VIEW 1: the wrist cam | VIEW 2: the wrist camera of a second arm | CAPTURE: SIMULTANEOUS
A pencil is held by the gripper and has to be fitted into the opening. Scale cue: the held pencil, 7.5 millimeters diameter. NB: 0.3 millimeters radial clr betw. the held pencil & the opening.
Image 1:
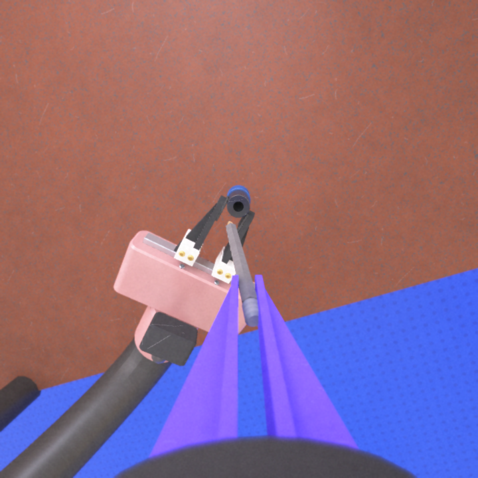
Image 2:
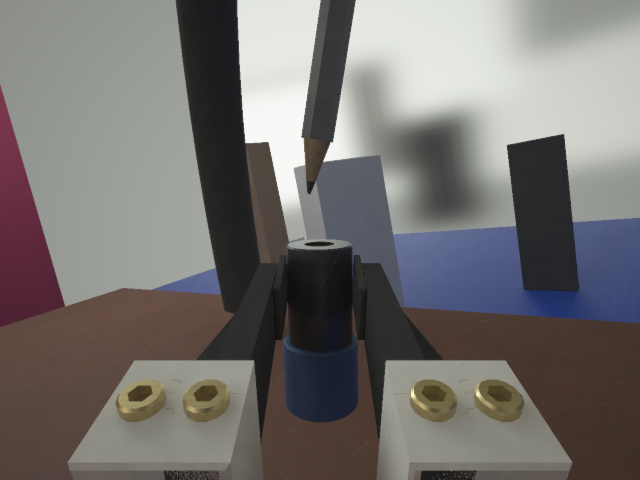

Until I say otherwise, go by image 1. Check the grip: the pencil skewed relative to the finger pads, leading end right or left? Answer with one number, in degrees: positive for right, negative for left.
-7
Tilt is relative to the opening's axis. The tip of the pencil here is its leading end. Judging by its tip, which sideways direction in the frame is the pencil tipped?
Left
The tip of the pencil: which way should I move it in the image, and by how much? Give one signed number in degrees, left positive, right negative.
-7°
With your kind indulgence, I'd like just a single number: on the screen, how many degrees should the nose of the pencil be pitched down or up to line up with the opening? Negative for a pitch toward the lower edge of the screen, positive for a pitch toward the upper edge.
-7°
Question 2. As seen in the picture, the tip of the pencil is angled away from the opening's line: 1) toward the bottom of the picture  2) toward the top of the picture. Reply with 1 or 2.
2
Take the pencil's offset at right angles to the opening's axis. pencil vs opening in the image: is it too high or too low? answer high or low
low
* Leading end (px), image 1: (229, 220)
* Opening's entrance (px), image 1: (238, 206)
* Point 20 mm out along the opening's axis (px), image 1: (238, 212)
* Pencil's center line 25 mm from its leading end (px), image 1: (232, 235)
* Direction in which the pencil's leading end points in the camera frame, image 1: [-0.13, -0.43, 0.89]
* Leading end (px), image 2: (308, 194)
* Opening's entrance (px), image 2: (319, 243)
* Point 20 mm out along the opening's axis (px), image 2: (317, 168)
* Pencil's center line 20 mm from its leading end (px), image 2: (322, 107)
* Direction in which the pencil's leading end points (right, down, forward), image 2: [-0.16, 0.97, 0.20]
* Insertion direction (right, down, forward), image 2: [0.02, 0.99, 0.15]
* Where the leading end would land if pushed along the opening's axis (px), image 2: (310, 250)
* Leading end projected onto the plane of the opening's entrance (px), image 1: (229, 216)
